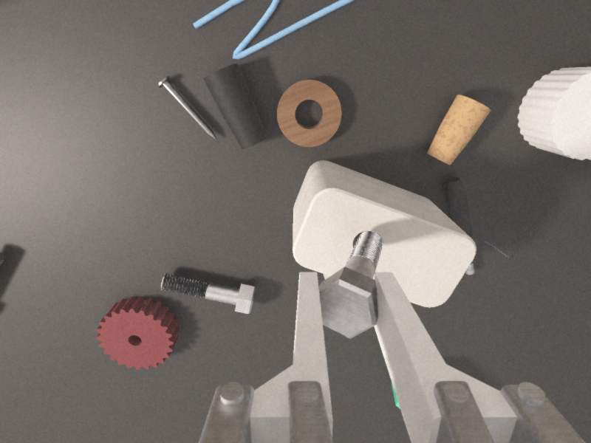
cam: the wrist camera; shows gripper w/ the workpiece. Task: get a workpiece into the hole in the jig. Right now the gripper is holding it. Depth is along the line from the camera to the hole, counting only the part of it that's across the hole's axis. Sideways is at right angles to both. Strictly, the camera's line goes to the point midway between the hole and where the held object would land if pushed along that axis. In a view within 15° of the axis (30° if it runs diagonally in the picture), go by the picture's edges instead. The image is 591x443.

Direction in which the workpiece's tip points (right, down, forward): [0.32, -0.30, 0.90]
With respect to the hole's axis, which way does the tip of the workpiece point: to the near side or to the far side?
Far side
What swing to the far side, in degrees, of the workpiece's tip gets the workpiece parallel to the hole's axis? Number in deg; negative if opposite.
-11.1
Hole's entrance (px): (366, 243)
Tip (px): (370, 241)
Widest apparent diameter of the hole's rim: 28 px
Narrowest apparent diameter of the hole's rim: 24 px
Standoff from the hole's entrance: 6.5 mm
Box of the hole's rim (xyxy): [352, 231, 379, 255]
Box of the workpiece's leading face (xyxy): [358, 230, 382, 253]
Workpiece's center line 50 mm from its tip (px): (351, 292)
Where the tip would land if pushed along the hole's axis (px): (367, 236)
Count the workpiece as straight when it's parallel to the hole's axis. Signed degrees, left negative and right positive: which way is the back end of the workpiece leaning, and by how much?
-15.5°
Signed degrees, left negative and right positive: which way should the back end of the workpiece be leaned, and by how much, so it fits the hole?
+15.5°
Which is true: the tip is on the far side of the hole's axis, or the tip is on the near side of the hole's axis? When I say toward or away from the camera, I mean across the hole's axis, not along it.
Near side
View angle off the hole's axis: 27.7°
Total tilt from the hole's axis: 19.0°
